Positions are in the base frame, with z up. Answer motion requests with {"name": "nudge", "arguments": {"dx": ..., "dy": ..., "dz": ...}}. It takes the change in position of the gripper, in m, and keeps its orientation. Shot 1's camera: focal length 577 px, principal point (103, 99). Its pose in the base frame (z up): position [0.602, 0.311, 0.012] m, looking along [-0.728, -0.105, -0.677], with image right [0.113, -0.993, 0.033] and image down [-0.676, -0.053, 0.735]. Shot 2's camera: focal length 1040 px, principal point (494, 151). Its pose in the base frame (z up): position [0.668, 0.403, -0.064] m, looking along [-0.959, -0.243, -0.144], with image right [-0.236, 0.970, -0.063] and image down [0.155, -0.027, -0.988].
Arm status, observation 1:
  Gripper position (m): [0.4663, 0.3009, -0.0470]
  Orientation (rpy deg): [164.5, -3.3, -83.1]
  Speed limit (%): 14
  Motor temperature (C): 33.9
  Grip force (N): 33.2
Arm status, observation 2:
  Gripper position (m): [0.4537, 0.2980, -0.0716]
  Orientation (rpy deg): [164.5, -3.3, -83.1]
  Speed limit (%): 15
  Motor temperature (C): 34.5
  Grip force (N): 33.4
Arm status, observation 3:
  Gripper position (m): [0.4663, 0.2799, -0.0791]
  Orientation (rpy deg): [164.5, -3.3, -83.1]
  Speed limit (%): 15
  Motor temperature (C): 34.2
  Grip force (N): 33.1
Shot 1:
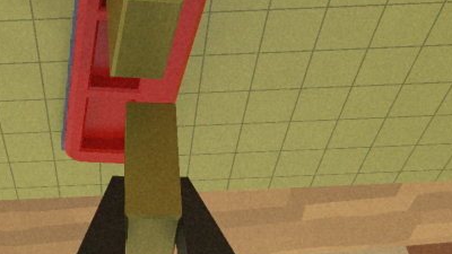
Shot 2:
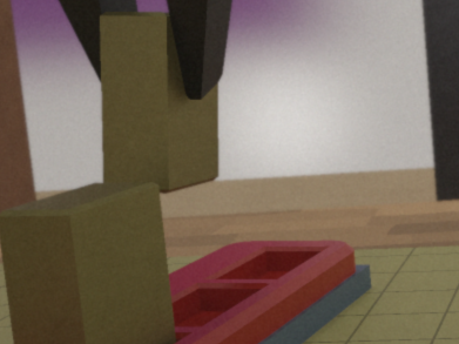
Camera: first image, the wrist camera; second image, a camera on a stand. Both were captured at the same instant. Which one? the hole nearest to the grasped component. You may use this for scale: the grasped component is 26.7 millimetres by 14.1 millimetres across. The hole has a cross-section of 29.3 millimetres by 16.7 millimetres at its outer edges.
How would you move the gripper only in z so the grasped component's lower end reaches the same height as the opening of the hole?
{"name": "nudge", "arguments": {"dx": 0.0000, "dy": 0.0000, "dz": -0.0248}}
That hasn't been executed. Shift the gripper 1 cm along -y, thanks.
{"name": "nudge", "arguments": {"dx": 0.0000, "dy": -0.0100, "dz": 0.0000}}
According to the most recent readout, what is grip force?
33.1 N
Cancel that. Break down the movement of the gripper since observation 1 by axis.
[0.0000, -0.0210, -0.0321]
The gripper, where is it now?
[0.4663, 0.2799, -0.0791]
